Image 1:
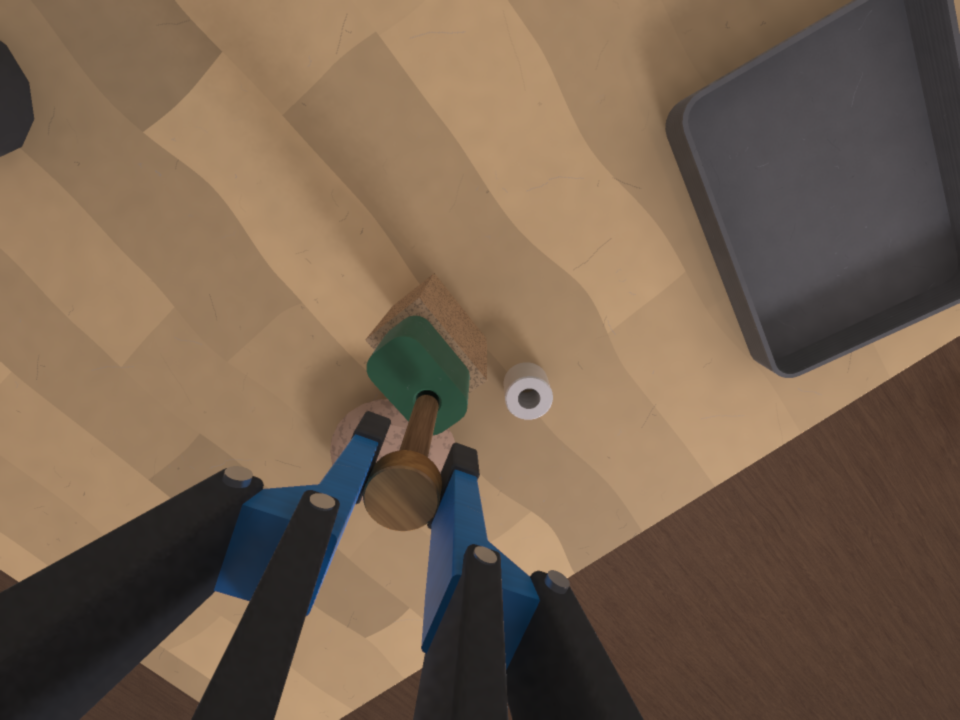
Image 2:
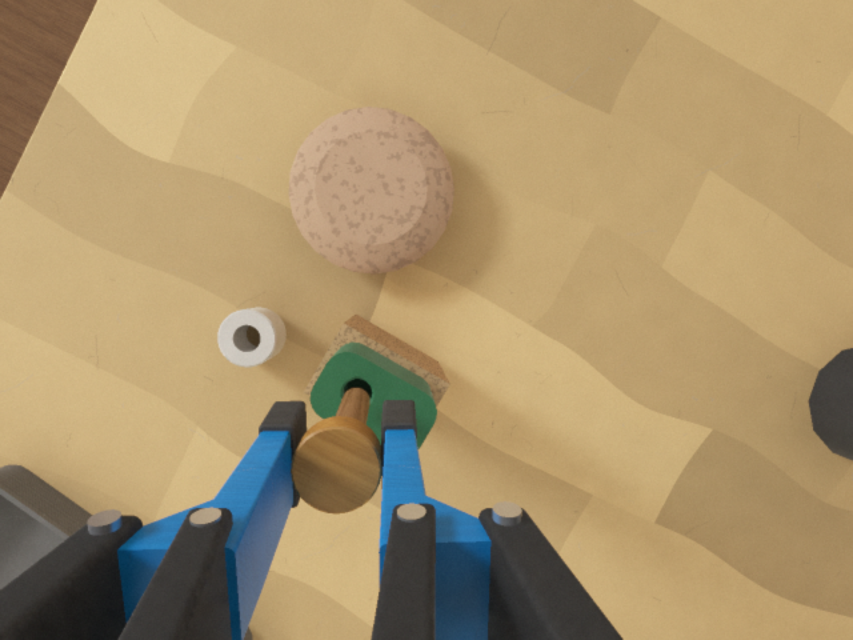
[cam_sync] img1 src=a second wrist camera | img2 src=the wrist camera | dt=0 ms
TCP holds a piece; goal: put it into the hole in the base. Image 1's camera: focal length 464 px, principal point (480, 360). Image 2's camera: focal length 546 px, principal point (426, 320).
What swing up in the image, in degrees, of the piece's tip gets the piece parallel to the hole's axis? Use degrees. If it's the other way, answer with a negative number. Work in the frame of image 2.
-2

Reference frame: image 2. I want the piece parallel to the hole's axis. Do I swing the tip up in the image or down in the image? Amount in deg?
down, 2°
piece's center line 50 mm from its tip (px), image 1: (407, 477)
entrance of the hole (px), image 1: (427, 402)
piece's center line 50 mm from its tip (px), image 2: (341, 454)
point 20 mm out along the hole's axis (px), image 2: (352, 406)
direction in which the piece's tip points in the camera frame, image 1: [0.00, -0.31, 0.95]
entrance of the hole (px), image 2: (357, 393)
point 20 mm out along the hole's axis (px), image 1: (420, 425)

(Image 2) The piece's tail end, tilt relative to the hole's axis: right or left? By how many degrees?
0°
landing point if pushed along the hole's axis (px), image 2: (357, 397)

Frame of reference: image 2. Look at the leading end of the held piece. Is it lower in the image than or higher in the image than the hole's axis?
lower
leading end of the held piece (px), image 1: (426, 406)
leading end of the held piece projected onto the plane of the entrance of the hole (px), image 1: (428, 399)
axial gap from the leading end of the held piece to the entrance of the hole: 6.4 mm
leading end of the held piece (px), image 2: (356, 401)

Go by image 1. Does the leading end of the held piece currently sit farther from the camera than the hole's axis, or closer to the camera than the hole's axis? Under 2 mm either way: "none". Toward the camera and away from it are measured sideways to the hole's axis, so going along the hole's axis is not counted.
none

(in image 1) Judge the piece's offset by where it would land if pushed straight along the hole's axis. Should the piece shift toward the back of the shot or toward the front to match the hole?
Toward the back
